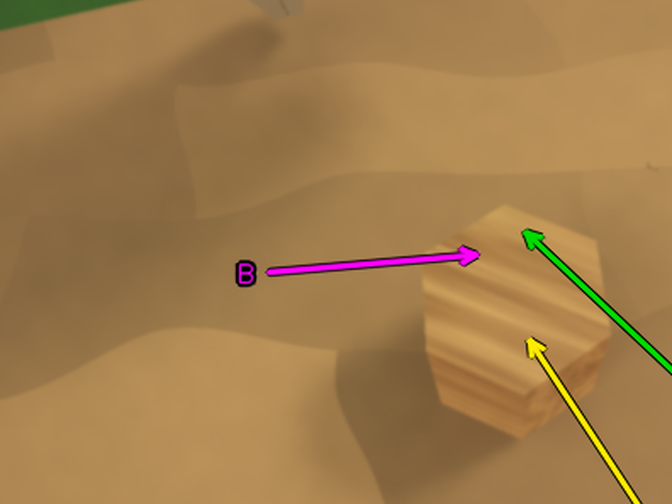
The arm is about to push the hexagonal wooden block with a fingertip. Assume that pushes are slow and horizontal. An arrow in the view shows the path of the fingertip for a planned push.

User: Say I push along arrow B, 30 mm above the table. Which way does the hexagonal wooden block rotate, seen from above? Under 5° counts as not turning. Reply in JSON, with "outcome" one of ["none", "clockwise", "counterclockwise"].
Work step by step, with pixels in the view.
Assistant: The push goes from (269, 272) to (475, 254).
In the view, it goes mostly right.
The center of mass is at (513, 327). Projected to the push's height, it's at (513, 308).
The push's line passes above the center of mass.
Pushing right, above the center of mass, turns it clockwise.
Answer: {"outcome": "clockwise"}
